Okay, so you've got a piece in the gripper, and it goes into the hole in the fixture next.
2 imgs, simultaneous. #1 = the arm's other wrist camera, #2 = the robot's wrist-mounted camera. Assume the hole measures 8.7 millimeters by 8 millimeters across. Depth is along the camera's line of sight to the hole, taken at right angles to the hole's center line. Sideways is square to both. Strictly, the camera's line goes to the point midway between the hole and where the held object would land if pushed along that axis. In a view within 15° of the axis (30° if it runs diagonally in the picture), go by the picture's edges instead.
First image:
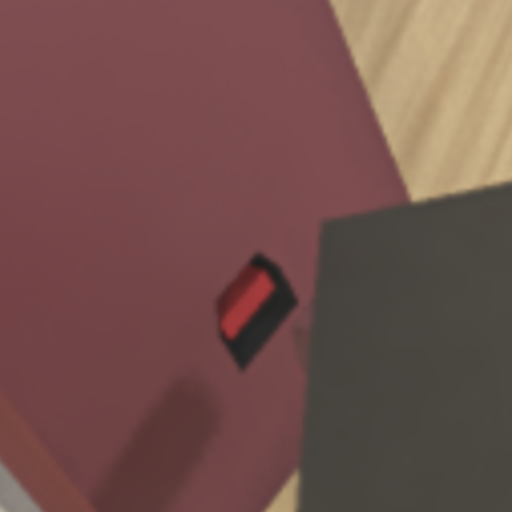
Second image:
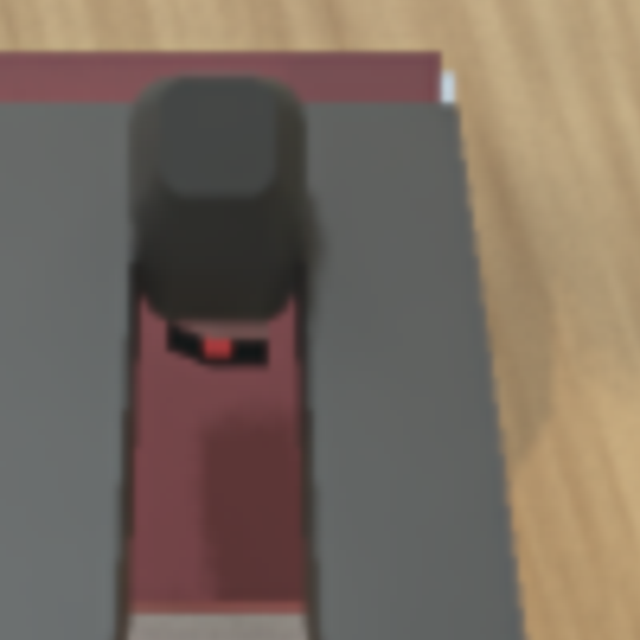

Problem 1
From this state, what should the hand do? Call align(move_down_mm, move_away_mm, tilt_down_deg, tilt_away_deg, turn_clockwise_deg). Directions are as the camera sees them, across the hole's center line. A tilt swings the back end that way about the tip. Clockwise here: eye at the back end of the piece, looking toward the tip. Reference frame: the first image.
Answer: align(0.3, -0.2, 0, 0, 0)
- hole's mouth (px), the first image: (254, 307)
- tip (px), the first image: (324, 327)
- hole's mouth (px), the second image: (217, 311)
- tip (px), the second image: (217, 285)
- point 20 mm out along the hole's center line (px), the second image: (217, 248)
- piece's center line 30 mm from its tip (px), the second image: (217, 172)
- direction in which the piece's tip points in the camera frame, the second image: [0.00, 0.36, 0.93]
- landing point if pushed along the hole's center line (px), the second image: (217, 307)
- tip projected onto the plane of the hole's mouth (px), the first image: (256, 305)
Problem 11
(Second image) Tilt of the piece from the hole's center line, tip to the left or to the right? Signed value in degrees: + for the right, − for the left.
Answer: 0
